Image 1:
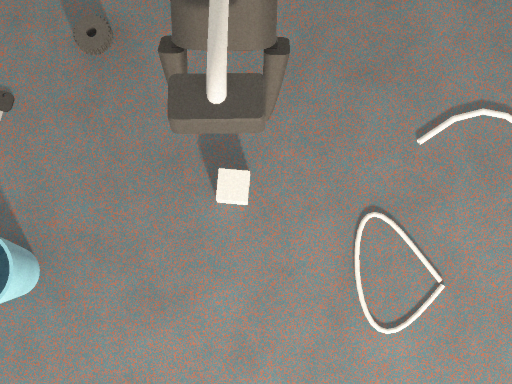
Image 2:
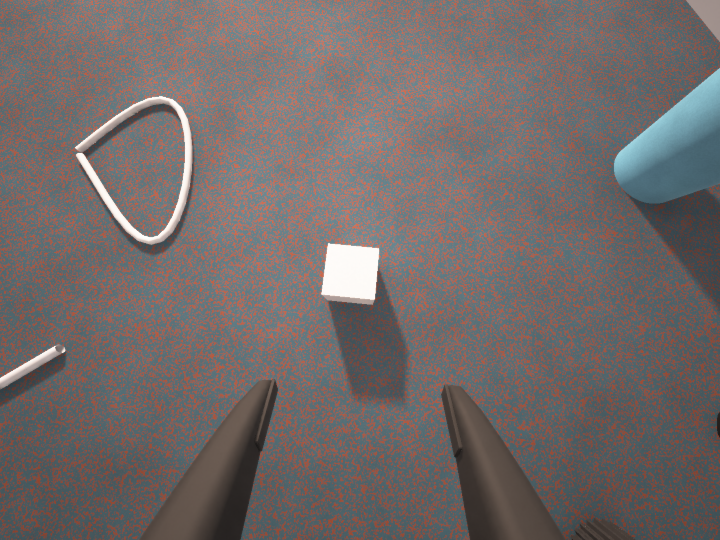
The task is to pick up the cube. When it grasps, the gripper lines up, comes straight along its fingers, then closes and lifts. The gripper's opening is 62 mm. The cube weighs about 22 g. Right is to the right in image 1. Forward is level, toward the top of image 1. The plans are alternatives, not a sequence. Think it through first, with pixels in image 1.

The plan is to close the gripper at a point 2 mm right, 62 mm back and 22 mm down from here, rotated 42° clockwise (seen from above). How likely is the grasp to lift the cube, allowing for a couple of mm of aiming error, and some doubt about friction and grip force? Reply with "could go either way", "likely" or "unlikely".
Open fingertips: (203, 168) and (253, 215)
Their height above the table: 47 mm
Way in: clear.
Between the pads: nothing. They close 20 mm to the side of it.
Answer: unlikely

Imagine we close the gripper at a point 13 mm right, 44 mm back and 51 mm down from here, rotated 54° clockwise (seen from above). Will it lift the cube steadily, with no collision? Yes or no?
Open fingertips: (222, 149) and (260, 203)
Their height above the table: 19 mm
Way in: clear.
The fingers overlap it by 13 mm from their tips.
They meet a corner or a slope.
That's too steep for friction to hold.
Answer: No
